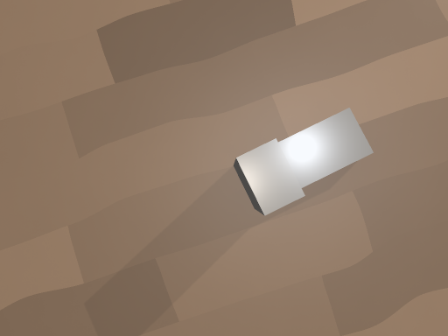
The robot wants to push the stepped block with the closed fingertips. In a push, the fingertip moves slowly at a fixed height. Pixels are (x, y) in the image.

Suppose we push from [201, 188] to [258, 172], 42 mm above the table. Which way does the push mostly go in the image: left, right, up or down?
right

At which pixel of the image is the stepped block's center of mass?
[287, 166]

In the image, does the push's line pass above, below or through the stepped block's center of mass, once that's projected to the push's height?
Through it

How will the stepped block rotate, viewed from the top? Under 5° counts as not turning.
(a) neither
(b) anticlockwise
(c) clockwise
a
